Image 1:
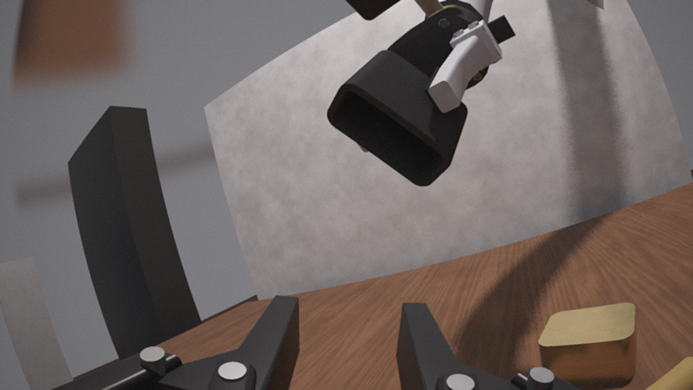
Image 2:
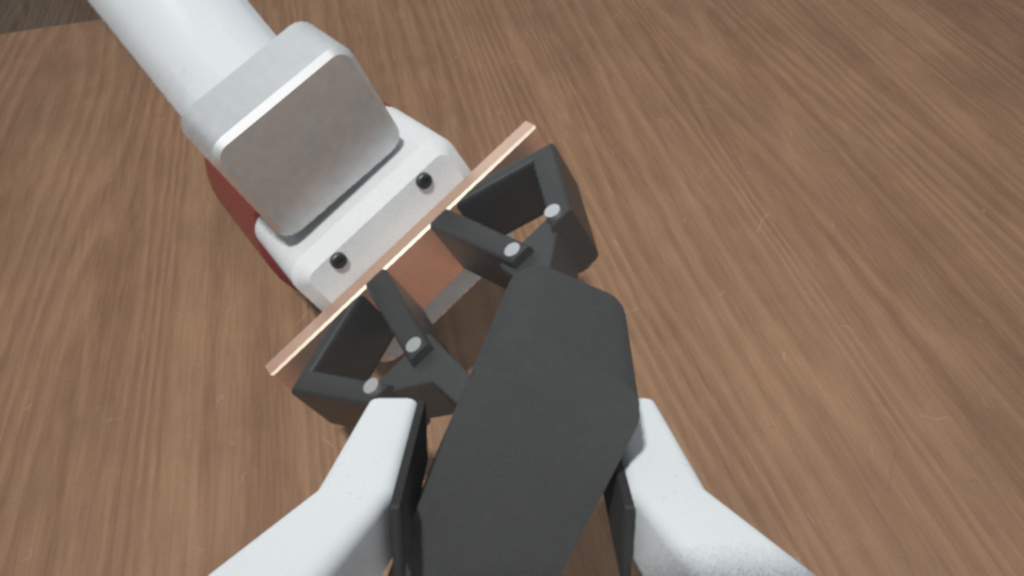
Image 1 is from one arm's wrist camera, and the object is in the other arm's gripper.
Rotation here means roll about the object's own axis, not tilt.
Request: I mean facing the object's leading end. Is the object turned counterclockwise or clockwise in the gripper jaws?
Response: Counterclockwise

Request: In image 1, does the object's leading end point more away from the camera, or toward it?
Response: Toward
